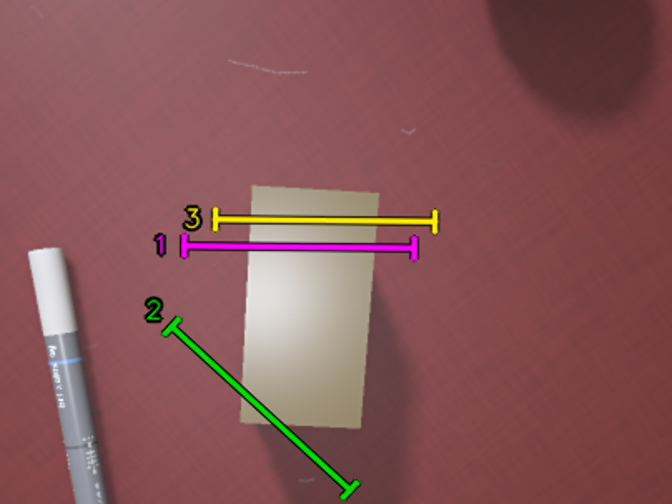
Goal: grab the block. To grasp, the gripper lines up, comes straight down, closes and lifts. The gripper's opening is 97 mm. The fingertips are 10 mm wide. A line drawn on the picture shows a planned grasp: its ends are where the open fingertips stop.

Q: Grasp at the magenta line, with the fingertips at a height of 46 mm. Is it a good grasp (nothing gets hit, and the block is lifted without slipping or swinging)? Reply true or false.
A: true
